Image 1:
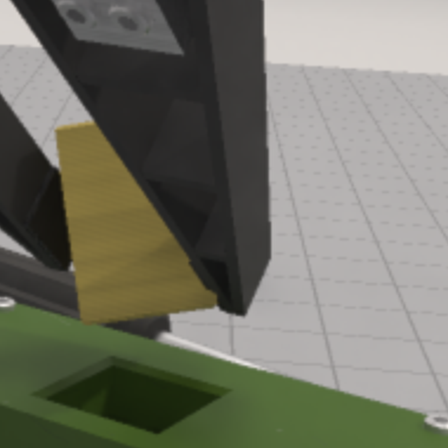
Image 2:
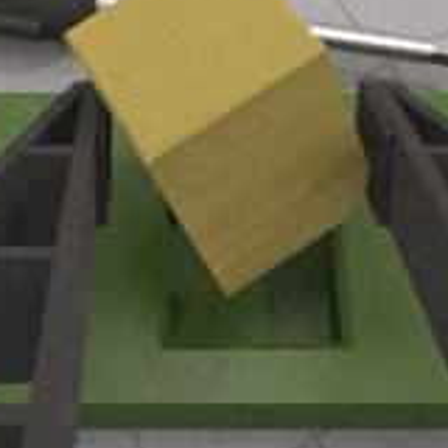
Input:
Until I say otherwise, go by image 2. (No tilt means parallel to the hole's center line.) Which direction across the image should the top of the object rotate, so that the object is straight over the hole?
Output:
Right
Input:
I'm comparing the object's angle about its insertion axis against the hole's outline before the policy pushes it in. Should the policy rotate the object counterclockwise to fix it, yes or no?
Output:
No.
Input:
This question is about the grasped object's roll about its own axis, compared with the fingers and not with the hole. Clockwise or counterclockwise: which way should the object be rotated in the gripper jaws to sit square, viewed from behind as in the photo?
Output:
Clockwise
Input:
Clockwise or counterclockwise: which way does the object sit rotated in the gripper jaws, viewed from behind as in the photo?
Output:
Counterclockwise
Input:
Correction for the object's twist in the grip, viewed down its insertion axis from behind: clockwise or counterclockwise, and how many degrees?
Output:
Clockwise 27°
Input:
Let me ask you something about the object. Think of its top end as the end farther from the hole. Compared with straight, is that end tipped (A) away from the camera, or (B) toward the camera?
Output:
A
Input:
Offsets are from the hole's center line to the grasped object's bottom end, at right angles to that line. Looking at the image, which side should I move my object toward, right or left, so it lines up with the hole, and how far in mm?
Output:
Right, 1 mm
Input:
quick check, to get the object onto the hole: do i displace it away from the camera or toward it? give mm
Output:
toward the camera, 5 mm
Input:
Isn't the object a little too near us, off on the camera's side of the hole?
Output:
No
